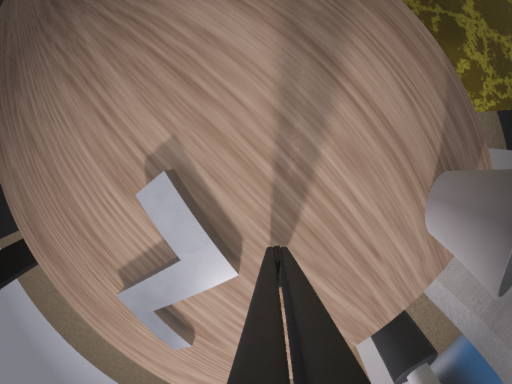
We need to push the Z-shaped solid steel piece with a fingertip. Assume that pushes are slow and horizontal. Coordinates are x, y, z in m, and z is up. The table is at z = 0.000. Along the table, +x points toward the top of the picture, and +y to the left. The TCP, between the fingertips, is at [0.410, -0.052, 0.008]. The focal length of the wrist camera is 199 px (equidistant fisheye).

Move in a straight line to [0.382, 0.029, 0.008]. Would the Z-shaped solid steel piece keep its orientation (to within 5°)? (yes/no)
yes

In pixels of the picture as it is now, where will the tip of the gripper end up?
[162, 284]

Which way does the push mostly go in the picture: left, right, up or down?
left

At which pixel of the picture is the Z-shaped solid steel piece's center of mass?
[168, 284]

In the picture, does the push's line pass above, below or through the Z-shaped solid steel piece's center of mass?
Through it

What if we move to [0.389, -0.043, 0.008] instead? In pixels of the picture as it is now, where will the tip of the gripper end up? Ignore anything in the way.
[261, 285]

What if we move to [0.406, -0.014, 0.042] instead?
[203, 297]

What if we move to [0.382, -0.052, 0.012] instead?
[274, 297]

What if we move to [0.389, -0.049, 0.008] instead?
[270, 285]

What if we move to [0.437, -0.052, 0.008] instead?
[277, 218]

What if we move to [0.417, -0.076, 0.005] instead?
[315, 245]
